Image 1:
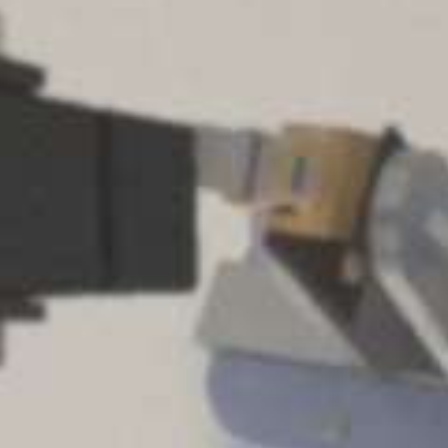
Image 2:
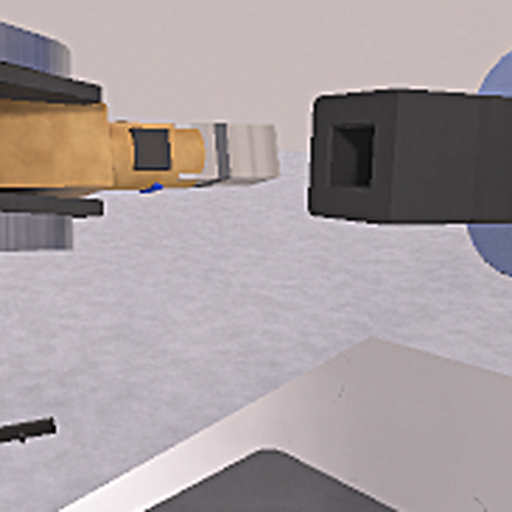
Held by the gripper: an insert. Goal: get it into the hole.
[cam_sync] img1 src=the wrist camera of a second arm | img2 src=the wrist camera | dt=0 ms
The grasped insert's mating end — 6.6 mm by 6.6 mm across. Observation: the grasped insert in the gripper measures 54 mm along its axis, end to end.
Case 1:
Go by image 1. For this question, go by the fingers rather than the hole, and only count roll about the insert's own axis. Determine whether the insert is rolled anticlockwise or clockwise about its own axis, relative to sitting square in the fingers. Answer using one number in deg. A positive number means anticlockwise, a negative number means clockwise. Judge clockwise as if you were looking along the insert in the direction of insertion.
4
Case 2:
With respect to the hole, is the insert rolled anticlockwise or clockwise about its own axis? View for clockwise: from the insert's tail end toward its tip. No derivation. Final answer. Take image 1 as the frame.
Anticlockwise
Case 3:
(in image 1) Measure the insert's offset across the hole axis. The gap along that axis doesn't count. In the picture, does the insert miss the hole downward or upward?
It misses upward in the picture.
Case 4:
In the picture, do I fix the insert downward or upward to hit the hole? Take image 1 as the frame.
Fix it downward in the picture.
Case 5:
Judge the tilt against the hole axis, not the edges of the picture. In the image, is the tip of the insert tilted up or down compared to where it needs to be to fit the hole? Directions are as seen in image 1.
up
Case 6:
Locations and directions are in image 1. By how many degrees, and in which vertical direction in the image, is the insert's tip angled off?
2° up
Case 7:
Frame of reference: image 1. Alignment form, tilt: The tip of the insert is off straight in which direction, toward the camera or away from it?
The tip is off straight by 2° away from the camera.
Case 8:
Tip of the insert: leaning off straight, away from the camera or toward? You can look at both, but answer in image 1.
Away
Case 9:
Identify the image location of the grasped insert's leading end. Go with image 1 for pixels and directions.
[181, 154]
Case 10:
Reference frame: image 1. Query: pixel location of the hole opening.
[134, 215]
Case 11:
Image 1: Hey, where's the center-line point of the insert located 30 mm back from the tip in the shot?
[327, 183]
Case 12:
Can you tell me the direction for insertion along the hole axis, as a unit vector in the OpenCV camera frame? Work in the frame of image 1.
[-0.67, 0.04, -0.74]
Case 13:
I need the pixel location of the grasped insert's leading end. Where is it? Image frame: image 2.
[262, 156]
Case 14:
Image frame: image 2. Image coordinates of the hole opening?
[348, 157]
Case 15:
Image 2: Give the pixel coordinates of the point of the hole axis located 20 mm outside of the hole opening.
[208, 153]
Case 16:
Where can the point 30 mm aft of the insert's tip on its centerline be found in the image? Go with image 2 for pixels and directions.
[40, 156]
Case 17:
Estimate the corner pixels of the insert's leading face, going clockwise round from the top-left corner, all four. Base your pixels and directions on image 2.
[245, 136], [276, 124], [281, 177], [250, 185]
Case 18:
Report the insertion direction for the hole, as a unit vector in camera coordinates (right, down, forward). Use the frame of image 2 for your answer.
[0.92, -0.03, 0.39]
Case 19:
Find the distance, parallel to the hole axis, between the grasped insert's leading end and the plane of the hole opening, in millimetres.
8 mm
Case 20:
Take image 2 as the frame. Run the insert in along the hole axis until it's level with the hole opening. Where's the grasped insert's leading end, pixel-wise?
[313, 157]
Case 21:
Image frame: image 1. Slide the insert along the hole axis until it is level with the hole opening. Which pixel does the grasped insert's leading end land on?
[133, 146]
